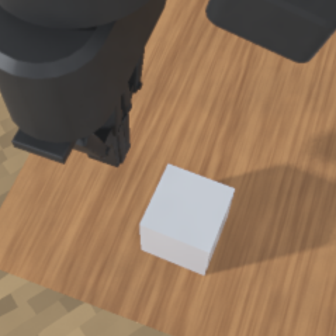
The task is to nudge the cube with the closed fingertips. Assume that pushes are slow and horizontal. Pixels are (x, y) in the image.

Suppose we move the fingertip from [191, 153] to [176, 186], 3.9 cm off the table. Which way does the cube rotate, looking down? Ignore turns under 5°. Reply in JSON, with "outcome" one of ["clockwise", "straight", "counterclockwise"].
{"outcome": "counterclockwise"}

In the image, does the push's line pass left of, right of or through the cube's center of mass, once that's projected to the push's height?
Left of it

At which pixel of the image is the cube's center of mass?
[186, 220]

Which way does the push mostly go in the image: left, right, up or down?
down
